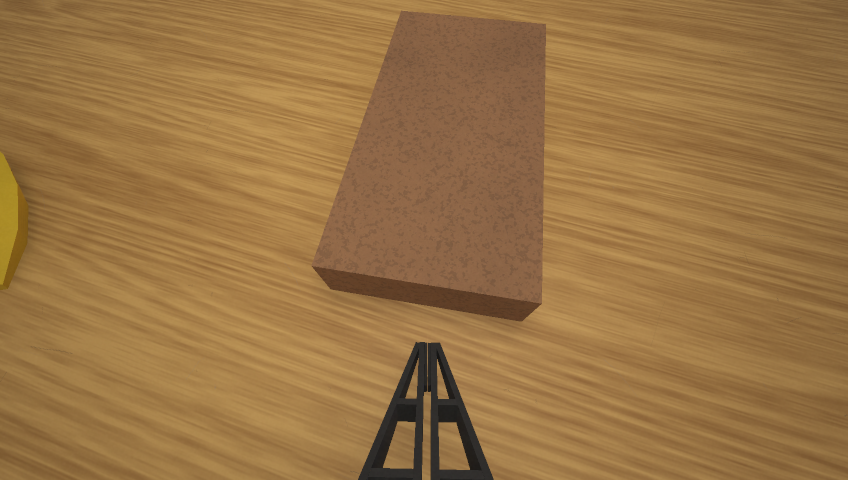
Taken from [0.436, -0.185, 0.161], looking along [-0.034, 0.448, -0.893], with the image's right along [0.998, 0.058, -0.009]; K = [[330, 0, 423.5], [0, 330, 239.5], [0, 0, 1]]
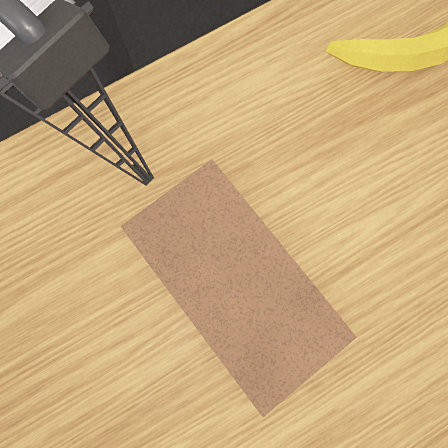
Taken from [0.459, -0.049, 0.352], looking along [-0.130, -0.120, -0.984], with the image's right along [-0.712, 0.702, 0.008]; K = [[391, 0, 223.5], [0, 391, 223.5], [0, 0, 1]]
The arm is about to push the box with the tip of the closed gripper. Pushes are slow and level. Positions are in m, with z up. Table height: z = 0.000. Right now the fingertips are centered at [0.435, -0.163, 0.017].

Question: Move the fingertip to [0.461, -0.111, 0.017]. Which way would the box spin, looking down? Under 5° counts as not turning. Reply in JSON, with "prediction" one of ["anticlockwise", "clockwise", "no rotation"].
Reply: {"prediction": "anticlockwise"}
